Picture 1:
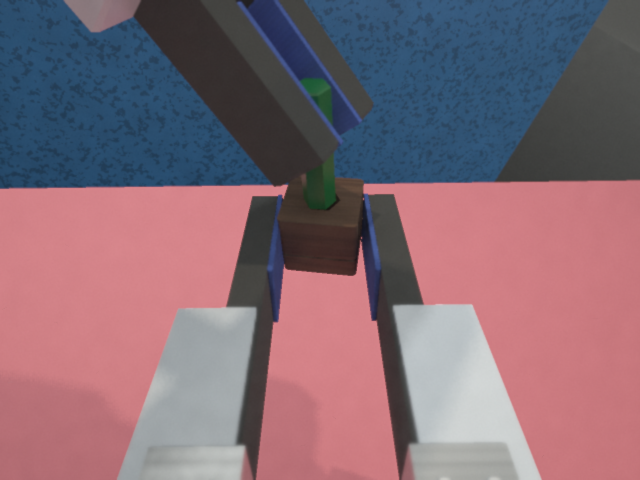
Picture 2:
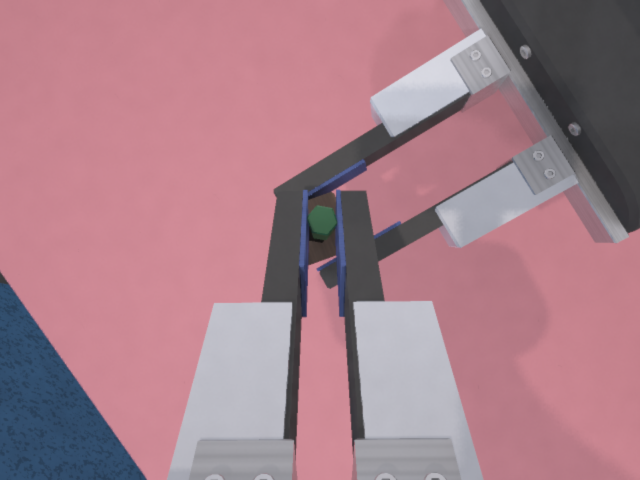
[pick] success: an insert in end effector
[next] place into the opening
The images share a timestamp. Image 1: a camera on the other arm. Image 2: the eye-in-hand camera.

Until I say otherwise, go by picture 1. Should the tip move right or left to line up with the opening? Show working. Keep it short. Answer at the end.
Tip at (319,200), opening at (322,199)
Gap along the axis ≈ 0.9 mm
Pushed straight in, it lands at (319,202)
Its miss has a component of 2.4 px left
Scale that way ≈ 3.12 px/mm
Offset = 2.4 / 3.12 = 0.8 mm
Answer: Right
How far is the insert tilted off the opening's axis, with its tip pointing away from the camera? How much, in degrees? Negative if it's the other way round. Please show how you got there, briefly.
Tip at (319,200)
30 mm back along its center line: (313,115)
If it were straight, that would be at (314,115)
The difference has a component of 0.2 px farther from the camera
At about 1.93 px/mm, that's 0.2 / 1.93 = 0.1 mm
Its tail end leans asin(0.1 / 30) = 0° that way
Answer: 0
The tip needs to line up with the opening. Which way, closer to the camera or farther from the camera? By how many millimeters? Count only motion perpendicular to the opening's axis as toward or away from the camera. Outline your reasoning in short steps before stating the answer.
Tip at (319,200), opening at (322,199)
Gap along the axis ≈ 0.9 mm
Pushed straight in, it lands at (319,202)
Its miss has a component of 3.6 px closer to the camera
Scale that way ≈ 2.05 px/mm
Offset = 3.6 / 2.05 = 1.8 mm
Answer: 1.8 mm farther
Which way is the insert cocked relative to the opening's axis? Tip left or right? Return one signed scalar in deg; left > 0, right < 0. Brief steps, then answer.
Tip at (319,200)
30 mm back along its center line: (313,115)
If it were straight, that would be at (314,115)
The difference has a component of 1.7 px left
At about 3.74 px/mm, that's 1.7 / 3.74 = 0.5 mm
Its tail end leans asin(0.5 / 30) = 1° that way, so its tip points right
Answer: -1
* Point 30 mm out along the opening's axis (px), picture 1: (317,114)
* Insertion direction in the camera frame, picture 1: [0.04, 0.69, 0.72]
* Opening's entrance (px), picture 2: (317,229)
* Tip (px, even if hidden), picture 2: (321,228)
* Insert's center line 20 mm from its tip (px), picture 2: (322,224)
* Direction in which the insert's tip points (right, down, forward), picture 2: [0.00, 0.04, 1.00]
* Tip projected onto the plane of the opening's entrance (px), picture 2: (321,228)
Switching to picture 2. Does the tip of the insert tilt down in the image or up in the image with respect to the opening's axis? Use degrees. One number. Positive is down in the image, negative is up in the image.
-1
